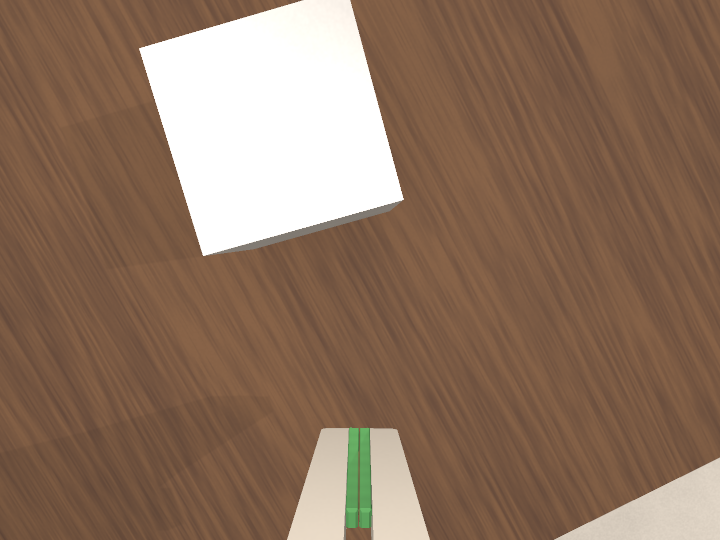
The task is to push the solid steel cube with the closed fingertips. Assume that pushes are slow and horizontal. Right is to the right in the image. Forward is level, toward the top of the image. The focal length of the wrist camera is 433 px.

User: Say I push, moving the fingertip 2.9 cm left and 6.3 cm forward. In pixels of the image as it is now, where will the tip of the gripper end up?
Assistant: [230, 159]

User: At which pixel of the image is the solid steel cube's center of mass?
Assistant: [290, 146]

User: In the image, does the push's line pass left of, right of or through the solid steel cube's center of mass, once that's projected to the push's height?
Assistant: Left of it

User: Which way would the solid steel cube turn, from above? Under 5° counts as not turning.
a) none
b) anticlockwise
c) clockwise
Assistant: c
